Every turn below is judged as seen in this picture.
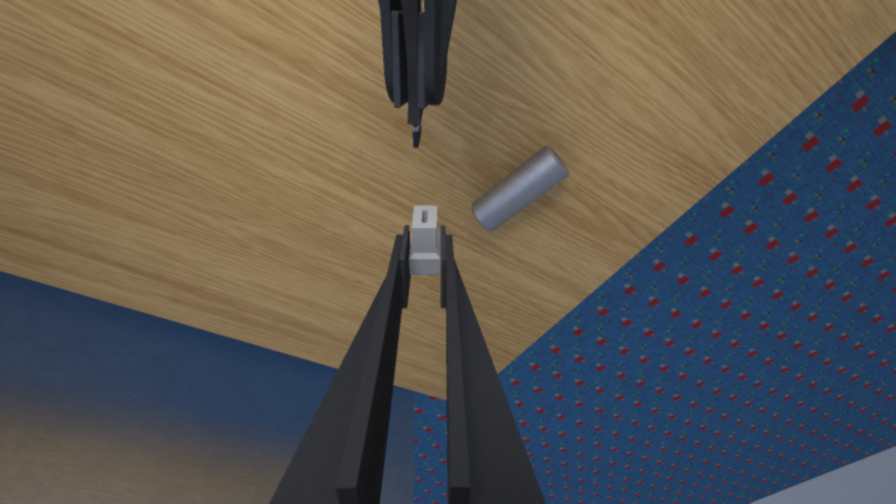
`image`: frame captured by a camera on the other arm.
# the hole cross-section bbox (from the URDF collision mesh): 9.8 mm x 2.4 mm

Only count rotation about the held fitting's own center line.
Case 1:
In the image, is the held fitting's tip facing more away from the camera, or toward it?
away
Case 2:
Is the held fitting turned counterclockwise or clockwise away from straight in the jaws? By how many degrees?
counterclockwise, 5.5 degrees
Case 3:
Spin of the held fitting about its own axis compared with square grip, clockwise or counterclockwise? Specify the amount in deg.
counterclockwise, 5.5 degrees
